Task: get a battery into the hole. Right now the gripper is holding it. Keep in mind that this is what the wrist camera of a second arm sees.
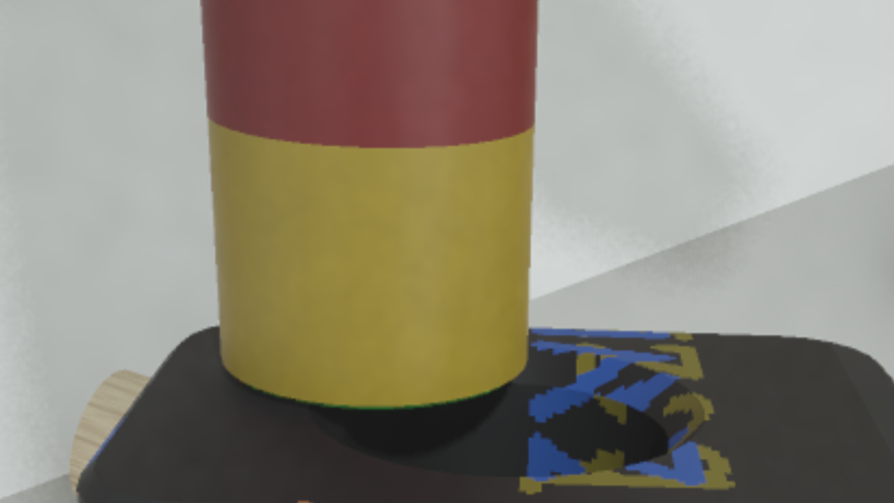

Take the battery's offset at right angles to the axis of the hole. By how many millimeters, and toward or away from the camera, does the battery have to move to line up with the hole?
5.1 mm toward the camera.
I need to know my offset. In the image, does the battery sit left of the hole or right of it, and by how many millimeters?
Left of it, 6.1 mm
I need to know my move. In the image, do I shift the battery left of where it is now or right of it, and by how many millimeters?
Right of it, 6.1 mm
